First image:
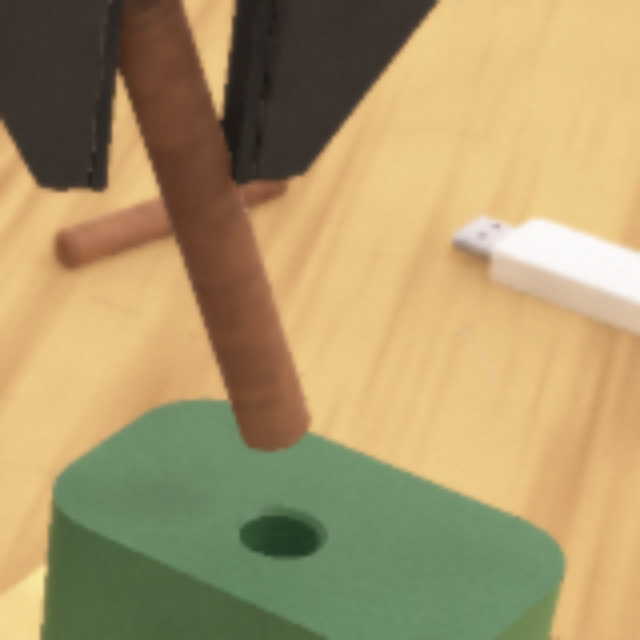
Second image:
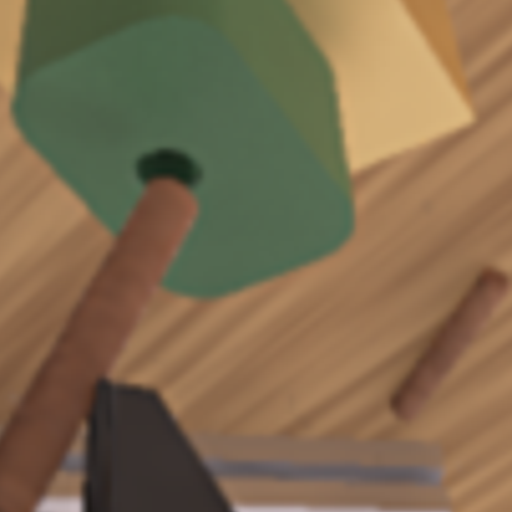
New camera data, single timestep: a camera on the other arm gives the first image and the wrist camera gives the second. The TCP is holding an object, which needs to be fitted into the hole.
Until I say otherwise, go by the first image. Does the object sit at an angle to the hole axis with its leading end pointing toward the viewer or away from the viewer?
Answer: Away
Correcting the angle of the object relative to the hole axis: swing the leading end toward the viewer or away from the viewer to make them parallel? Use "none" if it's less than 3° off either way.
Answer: Toward
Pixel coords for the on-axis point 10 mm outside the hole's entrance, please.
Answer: (296, 423)
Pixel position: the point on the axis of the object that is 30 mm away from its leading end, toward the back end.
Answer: (176, 116)
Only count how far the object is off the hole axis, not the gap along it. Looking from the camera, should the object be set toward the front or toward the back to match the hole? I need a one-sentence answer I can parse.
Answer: It should be set toward the front.
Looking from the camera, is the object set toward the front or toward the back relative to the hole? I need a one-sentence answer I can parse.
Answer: It is set toward the back.
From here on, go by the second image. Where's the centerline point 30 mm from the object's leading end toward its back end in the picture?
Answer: (39, 434)
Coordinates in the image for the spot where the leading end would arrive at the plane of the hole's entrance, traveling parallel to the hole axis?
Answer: (173, 148)
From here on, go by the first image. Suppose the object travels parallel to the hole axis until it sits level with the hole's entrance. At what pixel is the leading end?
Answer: (268, 505)
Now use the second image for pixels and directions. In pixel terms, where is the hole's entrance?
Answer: (166, 174)
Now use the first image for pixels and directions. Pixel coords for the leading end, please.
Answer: (279, 435)
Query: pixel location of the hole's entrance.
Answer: (280, 532)
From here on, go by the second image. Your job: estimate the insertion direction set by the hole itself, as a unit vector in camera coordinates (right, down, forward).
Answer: [0.00, -0.61, 0.79]
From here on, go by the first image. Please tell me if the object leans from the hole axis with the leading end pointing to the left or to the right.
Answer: Right
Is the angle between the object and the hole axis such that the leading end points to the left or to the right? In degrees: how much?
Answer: Right, 20°
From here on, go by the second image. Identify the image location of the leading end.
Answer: (174, 196)
